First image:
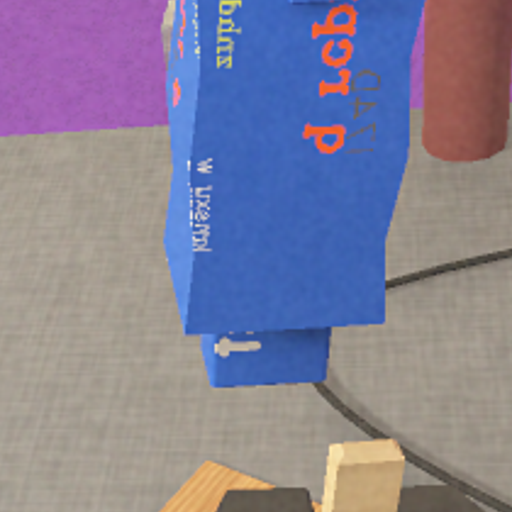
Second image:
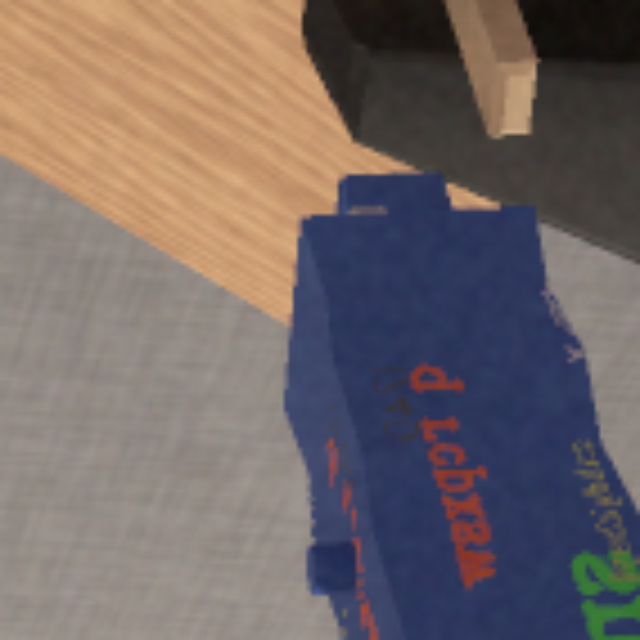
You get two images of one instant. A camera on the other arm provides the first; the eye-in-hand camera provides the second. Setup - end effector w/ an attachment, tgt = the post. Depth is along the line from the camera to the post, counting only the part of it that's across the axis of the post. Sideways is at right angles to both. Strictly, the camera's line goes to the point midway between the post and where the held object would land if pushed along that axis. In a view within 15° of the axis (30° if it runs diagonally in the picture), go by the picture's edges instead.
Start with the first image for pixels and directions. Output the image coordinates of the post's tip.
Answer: (368,446)

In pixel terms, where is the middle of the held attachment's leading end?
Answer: (261,363)

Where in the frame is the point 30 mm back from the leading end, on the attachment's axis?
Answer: (285,41)

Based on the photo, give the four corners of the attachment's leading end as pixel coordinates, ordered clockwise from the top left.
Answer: (199,344), (310,338), (327,383), (210,390)

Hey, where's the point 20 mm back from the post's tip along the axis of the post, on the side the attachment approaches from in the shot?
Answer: (397,244)

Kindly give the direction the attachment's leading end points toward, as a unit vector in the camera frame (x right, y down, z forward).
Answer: [0.04, 0.79, 0.61]

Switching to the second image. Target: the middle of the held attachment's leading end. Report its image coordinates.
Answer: (383,232)

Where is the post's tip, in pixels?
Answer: (515,104)

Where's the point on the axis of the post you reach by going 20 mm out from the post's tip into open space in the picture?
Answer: (578,284)

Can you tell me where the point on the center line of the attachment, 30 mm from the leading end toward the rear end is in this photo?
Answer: (462,525)

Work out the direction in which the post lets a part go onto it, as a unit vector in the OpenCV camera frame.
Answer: [-0.05, -0.73, 0.68]

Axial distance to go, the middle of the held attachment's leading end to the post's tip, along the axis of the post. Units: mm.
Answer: 3.2 mm

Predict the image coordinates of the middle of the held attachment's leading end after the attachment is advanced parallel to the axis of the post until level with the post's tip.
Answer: (376,205)

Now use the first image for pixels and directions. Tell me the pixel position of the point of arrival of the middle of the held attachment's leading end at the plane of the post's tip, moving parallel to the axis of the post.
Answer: (259,391)

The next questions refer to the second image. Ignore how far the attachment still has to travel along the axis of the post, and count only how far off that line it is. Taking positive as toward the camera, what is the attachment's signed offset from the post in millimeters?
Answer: -4.4 mm

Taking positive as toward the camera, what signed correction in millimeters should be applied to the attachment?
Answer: +4.4 mm

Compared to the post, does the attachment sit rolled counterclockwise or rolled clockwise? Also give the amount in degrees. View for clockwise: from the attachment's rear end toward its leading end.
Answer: Clockwise, 2°

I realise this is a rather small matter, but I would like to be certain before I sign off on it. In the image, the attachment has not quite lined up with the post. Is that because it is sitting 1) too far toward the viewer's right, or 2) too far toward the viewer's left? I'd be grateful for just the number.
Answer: 2

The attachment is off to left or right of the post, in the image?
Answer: Left

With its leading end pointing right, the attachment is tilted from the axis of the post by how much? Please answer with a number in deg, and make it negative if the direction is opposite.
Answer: 0
